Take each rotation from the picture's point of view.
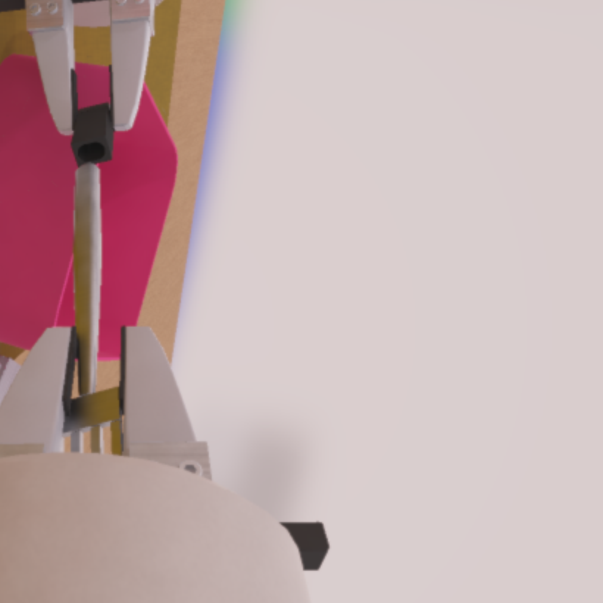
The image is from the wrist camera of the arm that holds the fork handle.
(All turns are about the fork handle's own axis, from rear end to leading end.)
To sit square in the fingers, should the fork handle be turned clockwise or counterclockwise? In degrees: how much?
clockwise, 19 degrees
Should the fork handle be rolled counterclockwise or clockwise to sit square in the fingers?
clockwise
